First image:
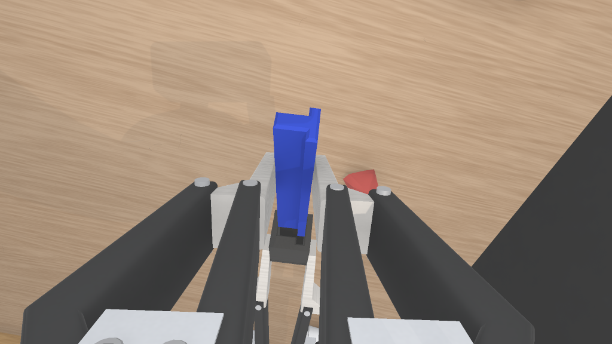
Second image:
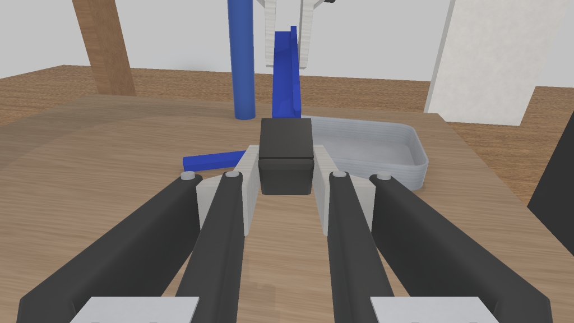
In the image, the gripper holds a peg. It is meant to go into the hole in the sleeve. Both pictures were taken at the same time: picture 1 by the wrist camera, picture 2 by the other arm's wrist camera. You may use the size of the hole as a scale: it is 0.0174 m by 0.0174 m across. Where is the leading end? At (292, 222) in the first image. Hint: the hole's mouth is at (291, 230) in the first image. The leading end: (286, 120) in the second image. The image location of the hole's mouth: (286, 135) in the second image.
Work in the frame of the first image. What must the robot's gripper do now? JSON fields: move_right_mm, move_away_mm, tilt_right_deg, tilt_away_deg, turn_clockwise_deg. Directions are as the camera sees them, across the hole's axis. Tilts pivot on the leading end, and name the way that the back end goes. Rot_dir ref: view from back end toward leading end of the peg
{"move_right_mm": -0.1, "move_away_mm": 0.0, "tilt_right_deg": 1, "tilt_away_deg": 0, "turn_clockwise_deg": 0}

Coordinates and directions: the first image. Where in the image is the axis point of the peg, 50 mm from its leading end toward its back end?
(294, 181)

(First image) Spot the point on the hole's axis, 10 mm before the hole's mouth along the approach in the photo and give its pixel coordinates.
(292, 224)

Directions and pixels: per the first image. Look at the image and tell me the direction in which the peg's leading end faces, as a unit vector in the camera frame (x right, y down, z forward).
[-0.05, 0.54, 0.84]

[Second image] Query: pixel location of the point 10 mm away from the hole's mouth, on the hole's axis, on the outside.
(286, 122)

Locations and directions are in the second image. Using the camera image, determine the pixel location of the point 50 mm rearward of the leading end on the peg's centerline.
(285, 69)

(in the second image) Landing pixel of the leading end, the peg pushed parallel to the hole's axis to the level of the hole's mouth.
(286, 135)

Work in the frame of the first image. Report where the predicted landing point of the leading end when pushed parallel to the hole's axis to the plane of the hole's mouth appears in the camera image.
(291, 230)
